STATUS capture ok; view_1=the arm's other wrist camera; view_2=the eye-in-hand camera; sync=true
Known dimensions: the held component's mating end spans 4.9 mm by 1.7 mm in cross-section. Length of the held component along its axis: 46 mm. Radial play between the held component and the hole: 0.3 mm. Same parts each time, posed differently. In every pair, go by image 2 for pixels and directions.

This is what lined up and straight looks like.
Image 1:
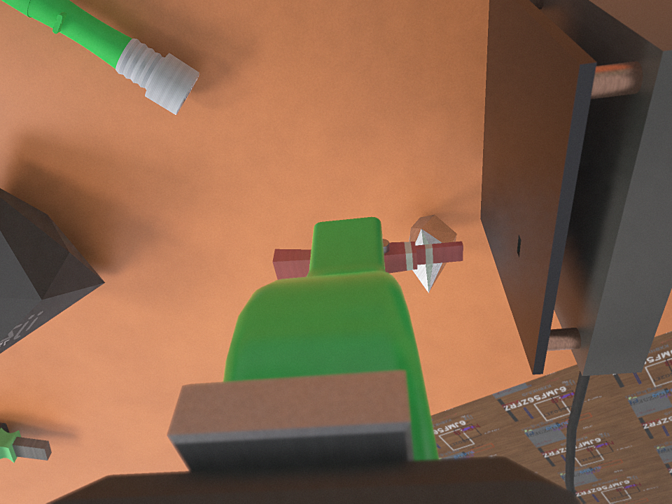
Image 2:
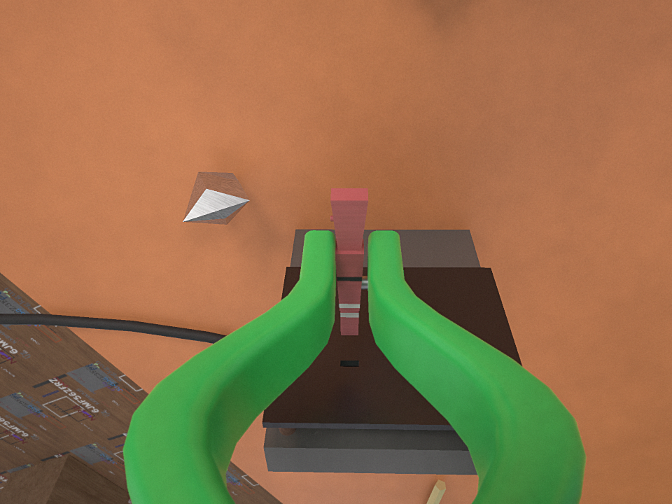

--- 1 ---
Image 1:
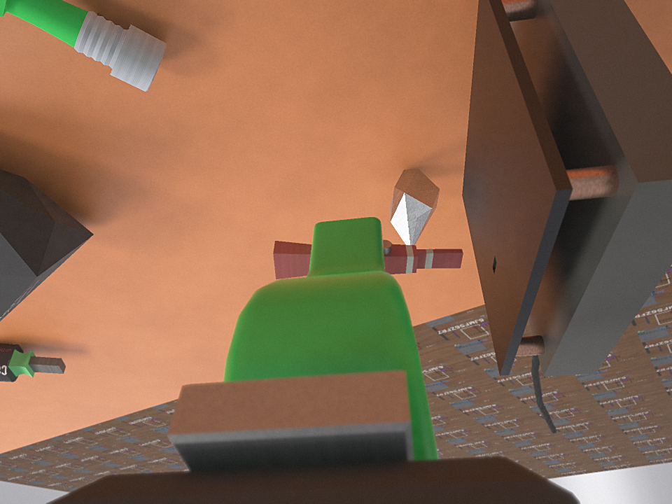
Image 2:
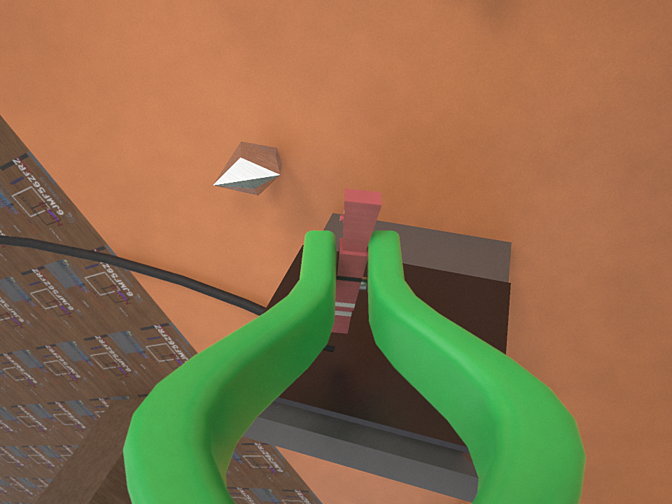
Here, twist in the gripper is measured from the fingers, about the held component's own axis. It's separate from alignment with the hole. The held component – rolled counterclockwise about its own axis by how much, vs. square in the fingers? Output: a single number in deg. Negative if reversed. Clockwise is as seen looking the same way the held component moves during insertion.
0
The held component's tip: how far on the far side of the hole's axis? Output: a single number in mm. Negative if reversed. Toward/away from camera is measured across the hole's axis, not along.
-1
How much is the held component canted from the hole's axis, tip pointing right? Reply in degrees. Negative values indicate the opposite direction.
-7
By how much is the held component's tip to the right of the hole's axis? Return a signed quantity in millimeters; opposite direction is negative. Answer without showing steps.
4

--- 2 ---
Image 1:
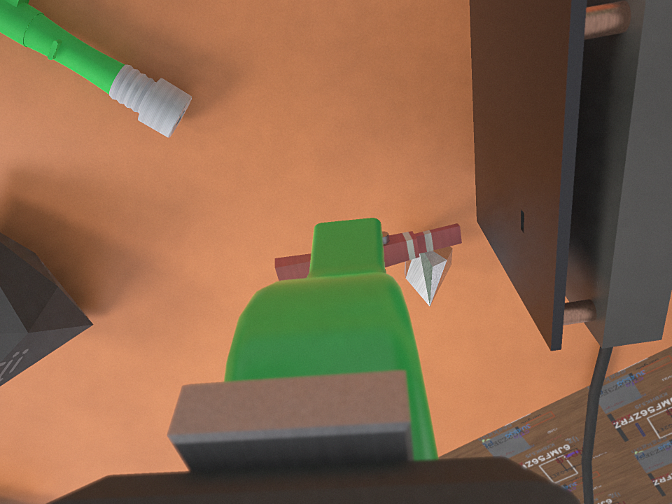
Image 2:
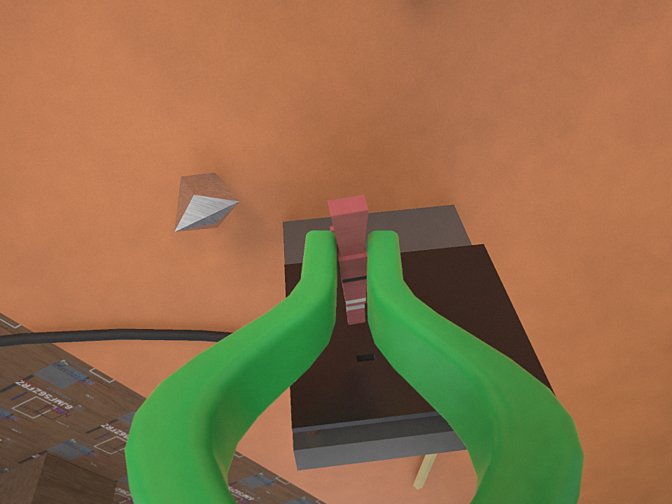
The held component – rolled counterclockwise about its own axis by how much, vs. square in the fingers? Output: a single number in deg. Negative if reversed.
11
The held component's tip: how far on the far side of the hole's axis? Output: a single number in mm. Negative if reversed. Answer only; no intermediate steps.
3
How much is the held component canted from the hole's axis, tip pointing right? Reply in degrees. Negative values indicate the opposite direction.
2
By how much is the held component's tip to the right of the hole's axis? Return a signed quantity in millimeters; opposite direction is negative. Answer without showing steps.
-3

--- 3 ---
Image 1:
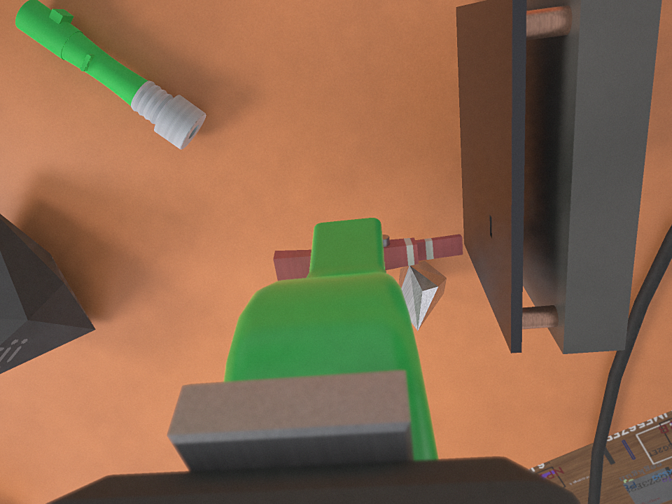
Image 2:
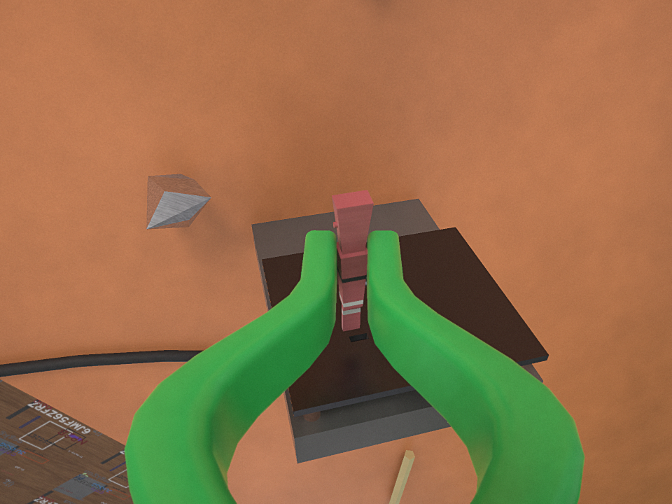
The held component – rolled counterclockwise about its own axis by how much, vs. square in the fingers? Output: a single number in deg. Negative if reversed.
15
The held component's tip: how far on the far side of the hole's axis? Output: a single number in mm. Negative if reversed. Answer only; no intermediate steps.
-3
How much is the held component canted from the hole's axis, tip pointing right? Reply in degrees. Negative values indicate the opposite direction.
-1
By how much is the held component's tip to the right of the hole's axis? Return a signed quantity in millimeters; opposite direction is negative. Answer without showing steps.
-2
